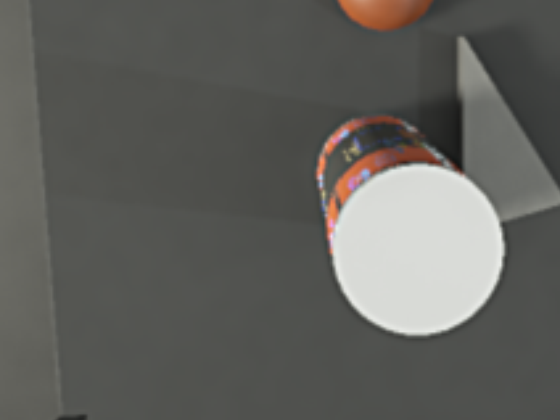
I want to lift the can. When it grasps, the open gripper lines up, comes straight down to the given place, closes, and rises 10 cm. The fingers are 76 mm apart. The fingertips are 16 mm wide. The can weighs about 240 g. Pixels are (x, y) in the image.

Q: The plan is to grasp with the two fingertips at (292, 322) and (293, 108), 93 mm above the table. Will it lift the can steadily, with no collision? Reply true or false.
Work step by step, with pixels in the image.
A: Way in: clear.
Between the pads: nothing. They close 4 mm to the side of it.
Answer: false
